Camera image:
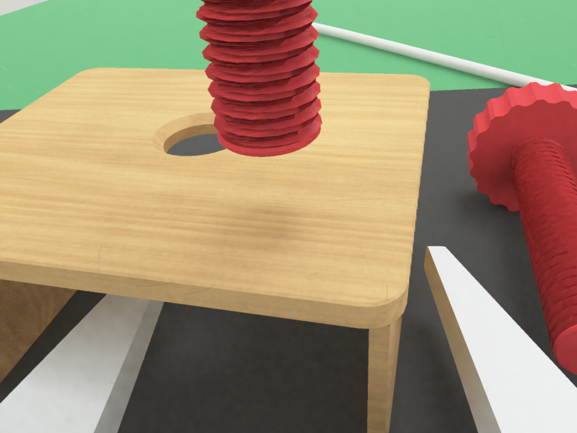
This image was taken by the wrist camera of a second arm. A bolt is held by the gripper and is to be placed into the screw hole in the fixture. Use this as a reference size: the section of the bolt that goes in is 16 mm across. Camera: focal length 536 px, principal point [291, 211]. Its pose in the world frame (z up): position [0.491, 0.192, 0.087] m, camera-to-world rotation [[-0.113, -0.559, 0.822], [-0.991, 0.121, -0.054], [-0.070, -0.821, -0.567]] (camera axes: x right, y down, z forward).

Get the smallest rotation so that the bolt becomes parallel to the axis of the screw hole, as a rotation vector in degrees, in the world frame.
[0, 0, 0]
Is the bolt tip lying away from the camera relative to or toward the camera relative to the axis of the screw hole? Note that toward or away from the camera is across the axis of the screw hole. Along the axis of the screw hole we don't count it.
Toward
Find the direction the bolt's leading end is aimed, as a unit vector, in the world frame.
[0.00, 0.00, -1.00]
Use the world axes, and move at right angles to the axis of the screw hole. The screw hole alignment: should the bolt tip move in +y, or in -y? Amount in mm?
+y, 13.7 mm
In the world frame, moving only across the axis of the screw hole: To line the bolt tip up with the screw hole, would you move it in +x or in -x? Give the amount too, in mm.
+x, 34.5 mm
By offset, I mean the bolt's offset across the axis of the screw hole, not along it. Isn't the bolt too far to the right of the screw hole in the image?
Yes
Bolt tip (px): [269, 133]
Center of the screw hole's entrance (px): [200, 132]
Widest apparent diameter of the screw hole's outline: 79 px
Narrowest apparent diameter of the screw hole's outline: 34 px
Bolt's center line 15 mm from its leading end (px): [258, 31]
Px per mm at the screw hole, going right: 4.7
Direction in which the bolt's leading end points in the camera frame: [0.07, 0.82, 0.57]
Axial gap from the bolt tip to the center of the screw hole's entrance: 14.9 mm
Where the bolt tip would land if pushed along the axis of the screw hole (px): [277, 214]
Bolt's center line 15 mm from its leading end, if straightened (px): [259, 31]
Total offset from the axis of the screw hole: 37.1 mm
